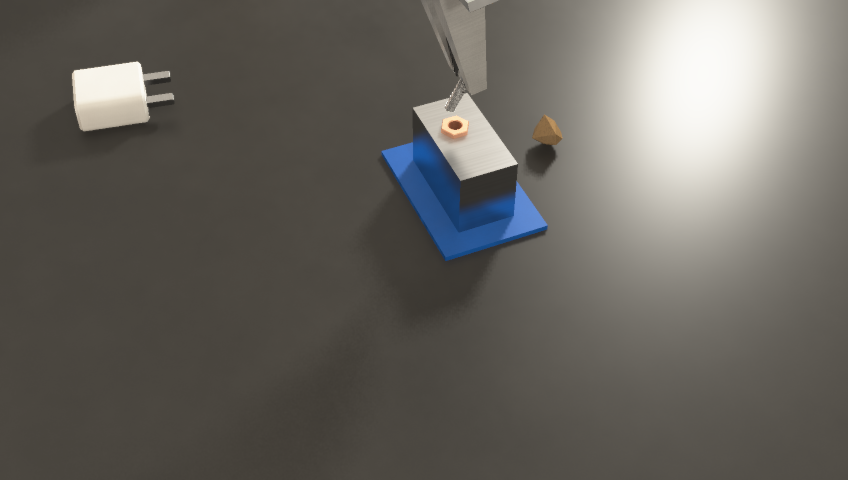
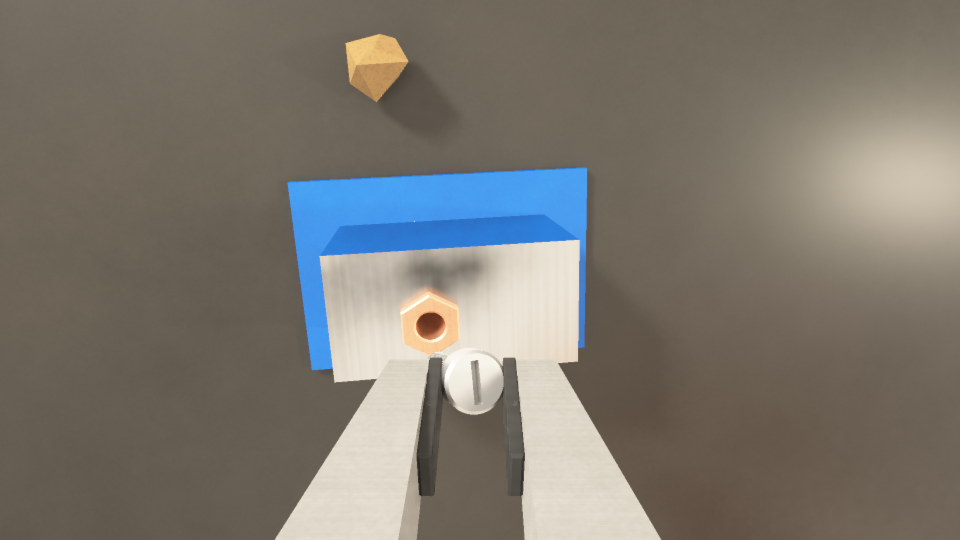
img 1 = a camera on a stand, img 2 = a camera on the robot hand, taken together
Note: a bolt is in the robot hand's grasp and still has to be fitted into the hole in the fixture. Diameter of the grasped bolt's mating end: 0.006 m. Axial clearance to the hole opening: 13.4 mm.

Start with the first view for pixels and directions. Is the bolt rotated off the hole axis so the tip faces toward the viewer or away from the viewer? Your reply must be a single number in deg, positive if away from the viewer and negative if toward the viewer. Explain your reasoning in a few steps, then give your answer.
Tip at (449, 108)
10 mm back along its center line: (456, 96)
If it were straight, that would be at (449, 94)
The difference has a component of 0.6 px toward the viewer
At about 1.2 px/mm, that's 0.6 / 1.2 = 0.5 mm
Its back end leans asin(0.5 / 10) = 3° that way, so its tip points away from the viewer
Final answer: 3

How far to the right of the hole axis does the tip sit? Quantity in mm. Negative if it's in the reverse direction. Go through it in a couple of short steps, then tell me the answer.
Tip at (449, 108), hole at (455, 124)
Gap along the axis ≈ 13.4 mm
Pushed straight in, it lands at (448, 127)
Its miss has a component of 6.0 px to the left
Scale that way ≈ 1.83 px/mm
Offset = 6.0 / 1.83 = 3.3 mm
Final answer: -3.3

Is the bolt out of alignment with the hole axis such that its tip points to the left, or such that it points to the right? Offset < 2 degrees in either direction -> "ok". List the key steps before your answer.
Tip at (449, 108)
10 mm back along its center line: (456, 96)
If it were straight, that would be at (449, 94)
The difference has a component of 6.7 px to the right
At about 1.88 px/mm, that's 6.7 / 1.88 = 3.6 mm
Its back end leans asin(3.6 / 10) = 21° that way, so its tip points to the left
Final answer: Left

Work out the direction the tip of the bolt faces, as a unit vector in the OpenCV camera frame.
[-0.36, 0.60, 0.71]

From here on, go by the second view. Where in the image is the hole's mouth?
(430, 326)

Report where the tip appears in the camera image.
(437, 364)

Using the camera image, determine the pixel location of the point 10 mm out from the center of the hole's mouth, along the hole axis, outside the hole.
(432, 342)

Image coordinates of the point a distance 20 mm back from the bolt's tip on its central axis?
(460, 374)

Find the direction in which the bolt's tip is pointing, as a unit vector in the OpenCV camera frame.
[-0.29, 0.06, 0.95]

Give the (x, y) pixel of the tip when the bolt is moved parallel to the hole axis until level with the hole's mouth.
(435, 341)
